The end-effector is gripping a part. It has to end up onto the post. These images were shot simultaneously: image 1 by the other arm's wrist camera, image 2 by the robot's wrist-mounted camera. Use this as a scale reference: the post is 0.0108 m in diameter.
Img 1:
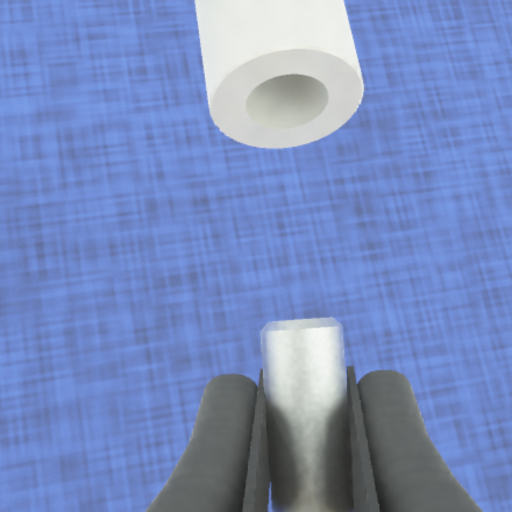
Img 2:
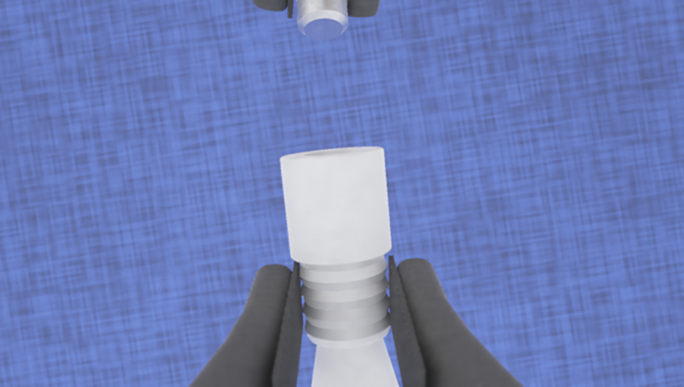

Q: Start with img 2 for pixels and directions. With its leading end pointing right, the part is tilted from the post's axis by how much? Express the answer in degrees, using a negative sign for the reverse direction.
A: -1.7
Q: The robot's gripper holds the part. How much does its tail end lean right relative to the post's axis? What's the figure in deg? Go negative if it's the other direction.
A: 1.7
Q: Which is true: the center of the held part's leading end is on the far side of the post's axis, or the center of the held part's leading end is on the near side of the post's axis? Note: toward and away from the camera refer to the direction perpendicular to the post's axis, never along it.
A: Near side
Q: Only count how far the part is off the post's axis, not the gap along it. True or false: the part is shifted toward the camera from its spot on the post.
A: True
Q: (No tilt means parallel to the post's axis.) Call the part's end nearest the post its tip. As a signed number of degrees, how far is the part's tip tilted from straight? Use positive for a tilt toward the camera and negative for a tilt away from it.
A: +23.8°
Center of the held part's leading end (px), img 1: [287, 102]
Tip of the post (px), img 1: [300, 319]
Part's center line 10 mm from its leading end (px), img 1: [276, 45]
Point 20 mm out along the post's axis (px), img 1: [290, 168]
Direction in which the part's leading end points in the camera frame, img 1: [0.16, 0.89, -0.43]
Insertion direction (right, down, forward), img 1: [0.07, 1.00, -0.04]
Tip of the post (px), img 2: [323, 29]
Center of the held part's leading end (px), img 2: [331, 152]
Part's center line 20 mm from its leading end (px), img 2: [341, 250]
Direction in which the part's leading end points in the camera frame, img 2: [-0.09, -0.98, -0.15]
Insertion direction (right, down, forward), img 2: [-0.07, -0.96, 0.26]
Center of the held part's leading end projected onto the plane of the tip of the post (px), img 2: [323, 25]
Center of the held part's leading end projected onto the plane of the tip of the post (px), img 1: [302, 319]
